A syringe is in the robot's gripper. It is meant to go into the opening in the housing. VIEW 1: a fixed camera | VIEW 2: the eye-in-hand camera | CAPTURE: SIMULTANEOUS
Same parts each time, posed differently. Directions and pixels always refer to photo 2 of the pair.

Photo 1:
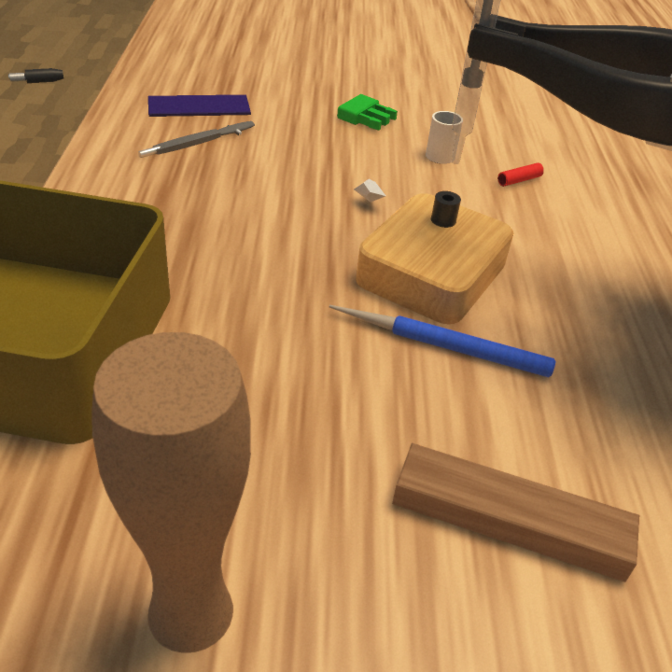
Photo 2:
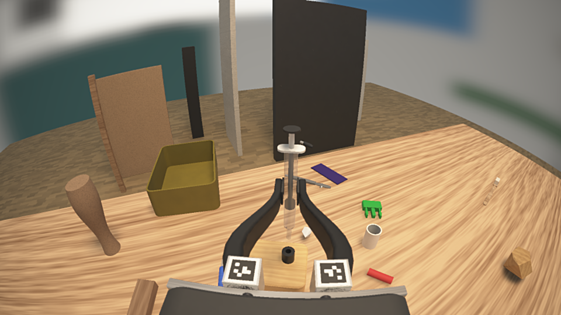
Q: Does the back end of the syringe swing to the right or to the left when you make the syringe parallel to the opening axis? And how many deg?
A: 0 deg

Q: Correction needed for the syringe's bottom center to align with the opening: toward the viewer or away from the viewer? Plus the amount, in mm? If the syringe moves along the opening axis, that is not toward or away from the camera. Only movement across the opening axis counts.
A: 0.0 mm

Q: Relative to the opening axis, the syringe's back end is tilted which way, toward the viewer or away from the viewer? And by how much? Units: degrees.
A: 0 deg
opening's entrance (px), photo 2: (288, 251)
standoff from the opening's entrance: 20.4 mm

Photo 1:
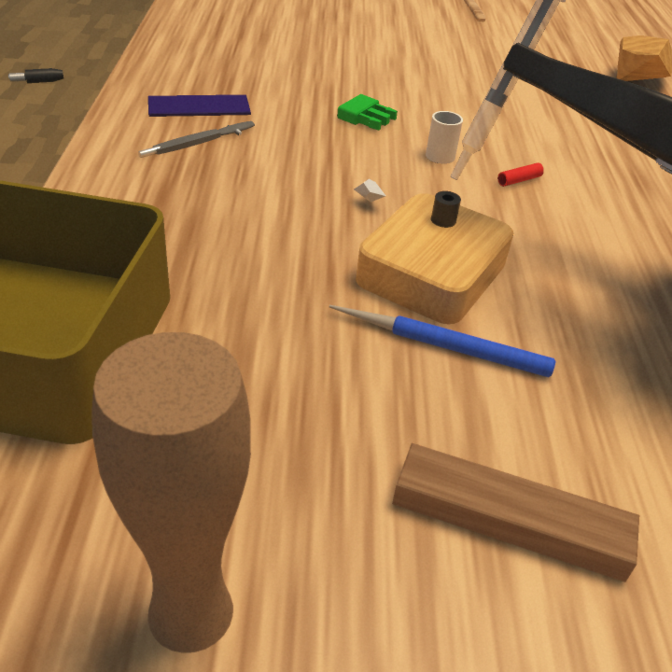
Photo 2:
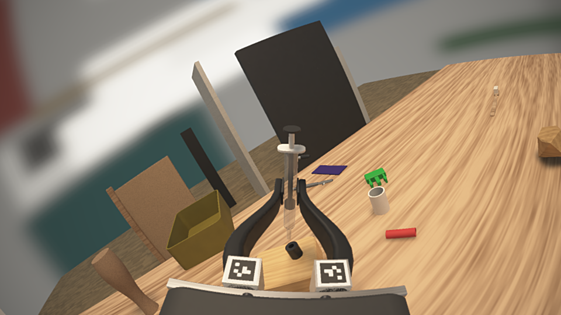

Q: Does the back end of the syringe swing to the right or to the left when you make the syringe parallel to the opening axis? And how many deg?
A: left, 21 deg

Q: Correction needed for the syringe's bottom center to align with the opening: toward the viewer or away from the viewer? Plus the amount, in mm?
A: away, 0.9 mm

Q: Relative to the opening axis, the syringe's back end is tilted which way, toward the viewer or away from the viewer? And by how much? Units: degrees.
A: toward, 19 deg
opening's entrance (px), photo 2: (291, 246)
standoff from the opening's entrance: 10.3 mm

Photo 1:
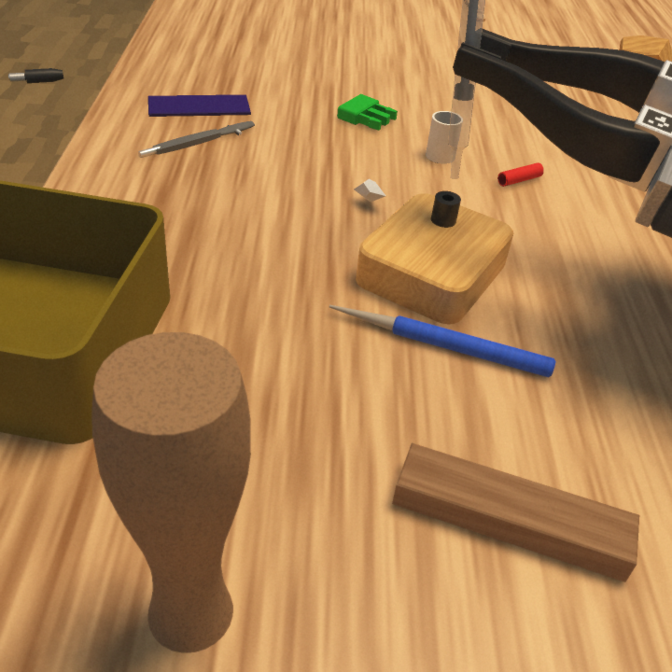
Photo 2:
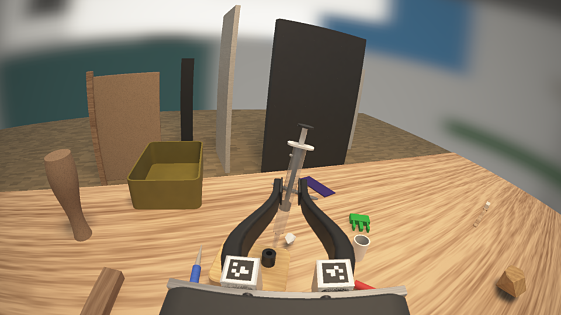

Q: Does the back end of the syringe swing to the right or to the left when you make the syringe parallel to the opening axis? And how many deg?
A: left, 6 deg

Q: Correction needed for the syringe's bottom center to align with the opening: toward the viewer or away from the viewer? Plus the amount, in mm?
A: away, 0.1 mm

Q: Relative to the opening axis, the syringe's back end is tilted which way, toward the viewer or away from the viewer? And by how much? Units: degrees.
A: away, 7 deg
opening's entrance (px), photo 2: (269, 253)
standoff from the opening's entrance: 9.8 mm

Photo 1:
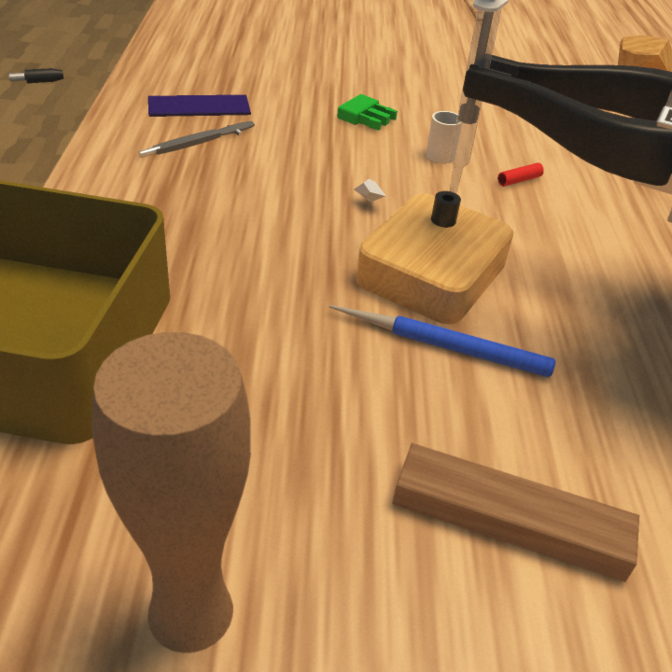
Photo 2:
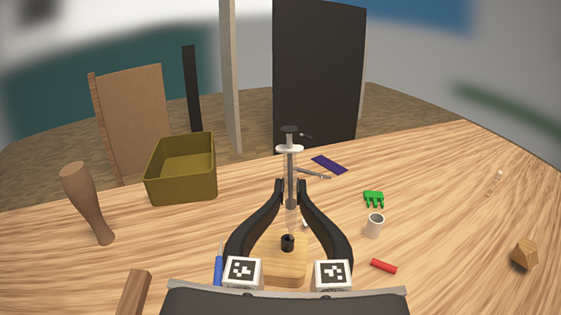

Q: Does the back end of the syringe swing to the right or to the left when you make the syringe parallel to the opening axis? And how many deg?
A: right, 2 deg

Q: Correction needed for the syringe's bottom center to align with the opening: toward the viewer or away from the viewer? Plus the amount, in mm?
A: away, 1.1 mm

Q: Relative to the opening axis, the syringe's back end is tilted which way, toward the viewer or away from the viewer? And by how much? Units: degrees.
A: 0 deg
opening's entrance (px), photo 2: (287, 238)
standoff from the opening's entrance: 2.6 mm

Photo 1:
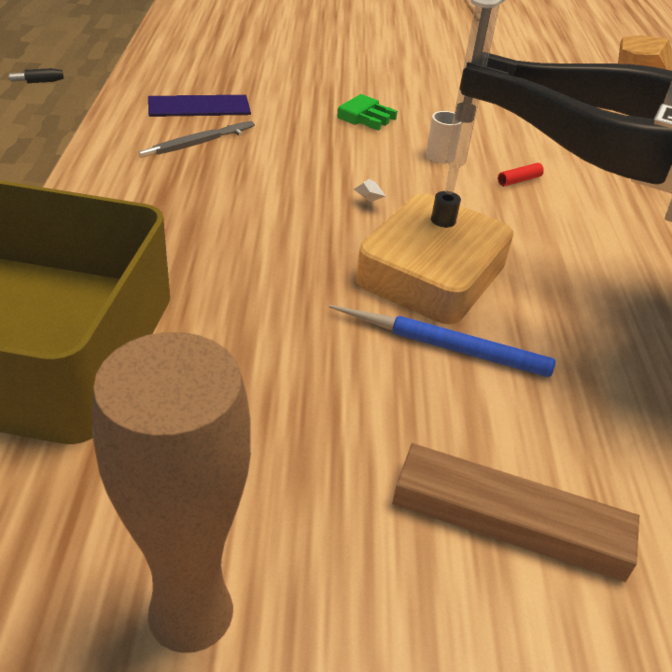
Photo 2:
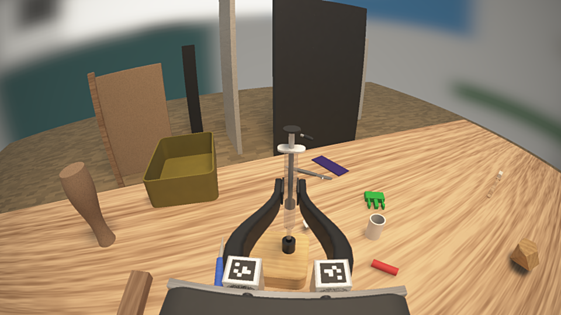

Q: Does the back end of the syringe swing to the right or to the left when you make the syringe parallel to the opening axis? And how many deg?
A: 0 deg

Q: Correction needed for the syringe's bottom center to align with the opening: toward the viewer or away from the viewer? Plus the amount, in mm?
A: 0.0 mm

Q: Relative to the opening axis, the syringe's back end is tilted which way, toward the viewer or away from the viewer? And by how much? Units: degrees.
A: 0 deg
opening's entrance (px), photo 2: (288, 240)
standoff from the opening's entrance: 3.5 mm

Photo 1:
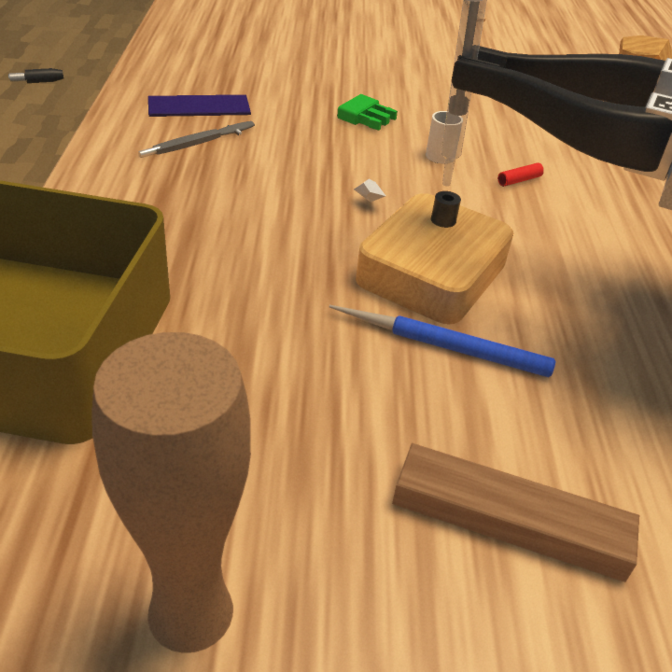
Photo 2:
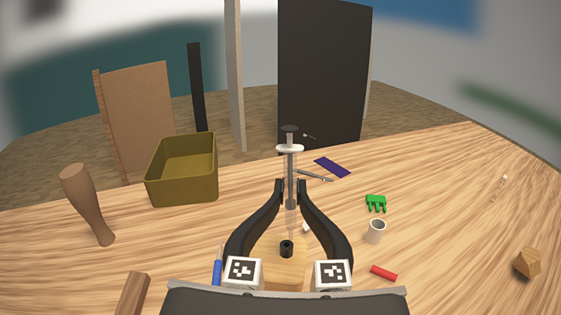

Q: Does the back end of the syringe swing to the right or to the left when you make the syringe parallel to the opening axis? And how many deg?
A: right, 2 deg

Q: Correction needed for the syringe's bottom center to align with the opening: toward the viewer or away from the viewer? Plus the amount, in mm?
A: toward, 3.3 mm

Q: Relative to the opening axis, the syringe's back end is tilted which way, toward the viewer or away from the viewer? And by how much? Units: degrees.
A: away, 2 deg
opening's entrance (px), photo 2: (286, 244)
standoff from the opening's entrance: 4.9 mm
